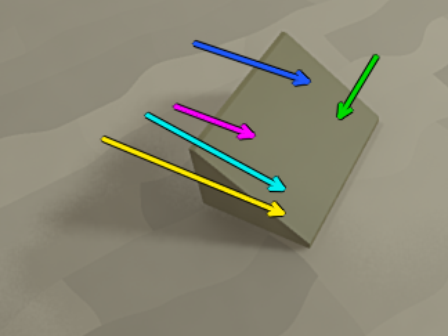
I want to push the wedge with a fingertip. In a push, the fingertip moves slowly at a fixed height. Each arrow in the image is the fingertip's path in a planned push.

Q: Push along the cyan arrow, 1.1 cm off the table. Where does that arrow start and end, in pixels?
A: From [147, 115] to [282, 188]

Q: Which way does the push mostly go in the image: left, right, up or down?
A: right

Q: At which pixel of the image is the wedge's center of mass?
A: [281, 136]

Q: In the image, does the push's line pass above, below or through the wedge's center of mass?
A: Below it

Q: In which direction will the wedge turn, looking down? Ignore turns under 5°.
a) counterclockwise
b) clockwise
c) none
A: a
